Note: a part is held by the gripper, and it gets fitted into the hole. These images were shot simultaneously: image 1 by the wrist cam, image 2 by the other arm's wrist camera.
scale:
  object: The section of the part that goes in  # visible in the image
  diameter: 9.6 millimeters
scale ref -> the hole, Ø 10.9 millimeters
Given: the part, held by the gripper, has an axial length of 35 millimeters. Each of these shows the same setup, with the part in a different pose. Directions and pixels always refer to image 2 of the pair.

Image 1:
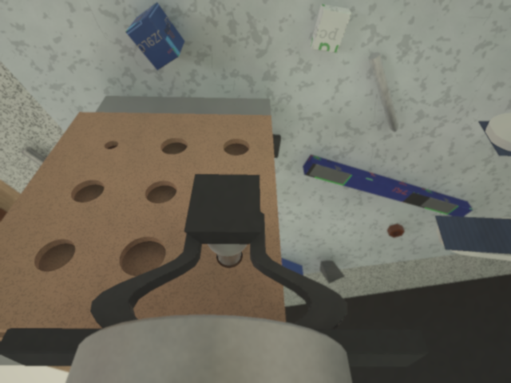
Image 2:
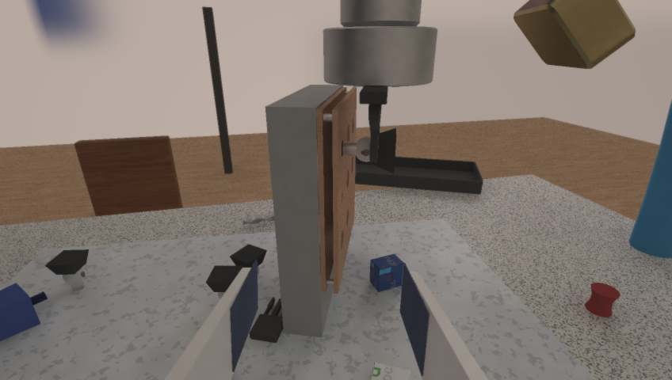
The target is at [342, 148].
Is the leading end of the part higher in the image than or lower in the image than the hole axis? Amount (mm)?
0.0 mm

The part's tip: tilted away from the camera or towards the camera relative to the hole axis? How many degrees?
0 degrees

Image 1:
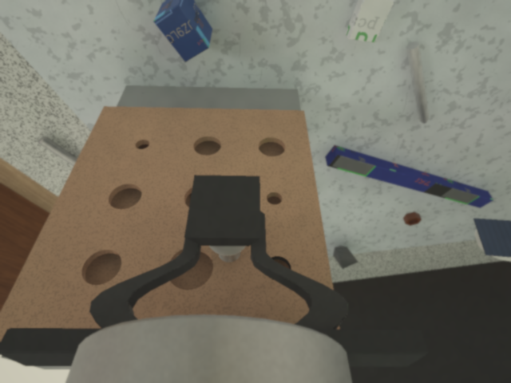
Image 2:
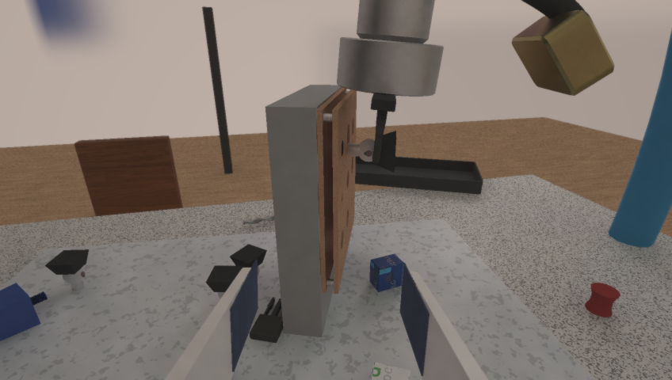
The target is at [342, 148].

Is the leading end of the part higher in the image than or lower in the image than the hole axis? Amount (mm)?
0.6 mm lower

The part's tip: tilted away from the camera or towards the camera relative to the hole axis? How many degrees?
0 degrees

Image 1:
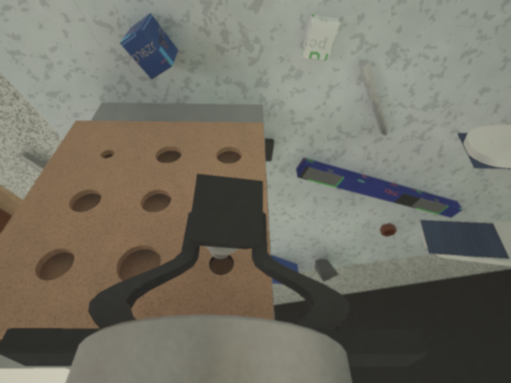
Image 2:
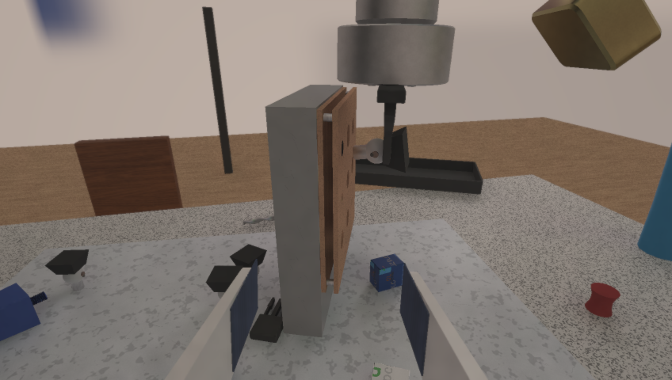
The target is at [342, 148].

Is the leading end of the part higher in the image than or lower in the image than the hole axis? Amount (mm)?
2.5 mm lower

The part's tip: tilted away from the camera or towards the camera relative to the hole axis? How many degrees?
11 degrees away
